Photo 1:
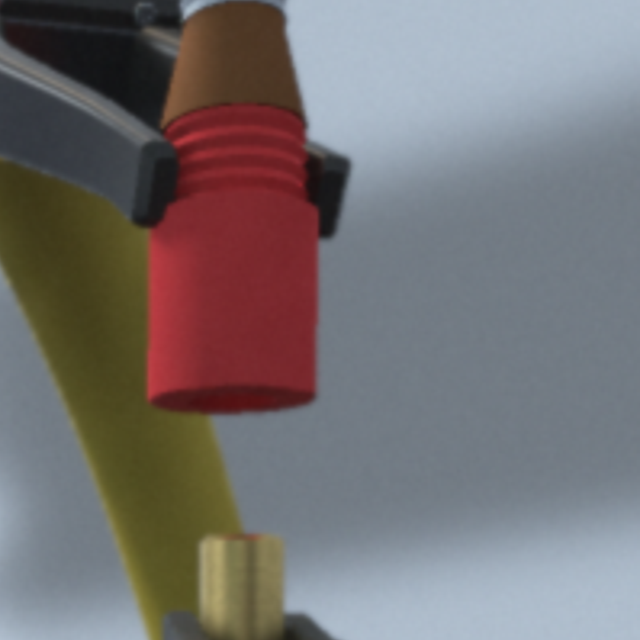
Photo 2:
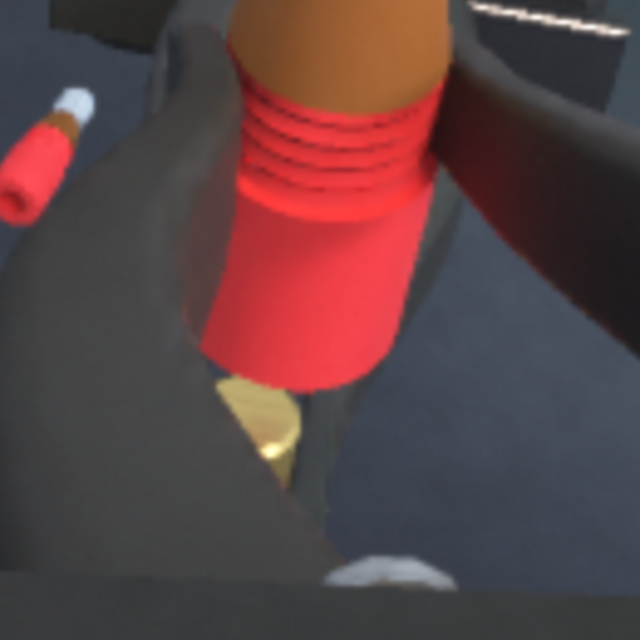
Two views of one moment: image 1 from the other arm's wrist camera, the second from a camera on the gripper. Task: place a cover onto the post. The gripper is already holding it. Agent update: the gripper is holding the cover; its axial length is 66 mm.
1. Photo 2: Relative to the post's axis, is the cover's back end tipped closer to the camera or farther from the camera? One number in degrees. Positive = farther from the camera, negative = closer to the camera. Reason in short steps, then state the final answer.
Leading end at [286, 303]
30 mm back along its center line: [329, 88]
If it were straight, that would be at [330, 88]
The difference has a component of 0.4 px closer to the camera
At about 7.35 px/mm, that's 0.4 / 7.35 = 0.1 mm
Its back end leans asin(0.1 / 30) = 0° that way
Answer: 0

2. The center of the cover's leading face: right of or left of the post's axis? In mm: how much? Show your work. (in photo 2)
Leading end at [286, 303], post at [250, 411]
Gap along the axis ≈ 18.2 mm
Pushed straight on, it lands at [264, 412]
Its miss has a component of 14.5 px right
Scale that way ≈ 9.3 px/mm
Offset = 14.5 / 9.3 = 1.6 mm
Answer: right, 1.6 mm
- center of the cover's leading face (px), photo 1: [232, 401]
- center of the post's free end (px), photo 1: [243, 536]
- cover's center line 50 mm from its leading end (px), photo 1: [233, 29]
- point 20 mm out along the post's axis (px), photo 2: [273, 290]
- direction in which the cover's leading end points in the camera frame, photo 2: [-0.06, 0.74, 0.67]
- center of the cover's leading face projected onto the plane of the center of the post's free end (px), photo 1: [232, 536]
